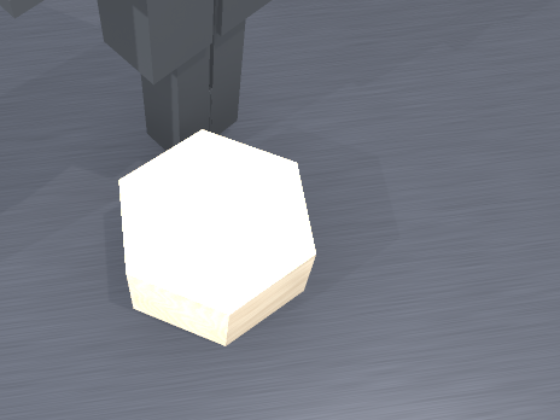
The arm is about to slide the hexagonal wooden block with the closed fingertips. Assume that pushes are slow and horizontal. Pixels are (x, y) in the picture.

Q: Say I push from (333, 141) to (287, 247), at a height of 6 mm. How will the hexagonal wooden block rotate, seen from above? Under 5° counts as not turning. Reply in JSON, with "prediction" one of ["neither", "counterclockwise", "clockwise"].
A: {"prediction": "clockwise"}
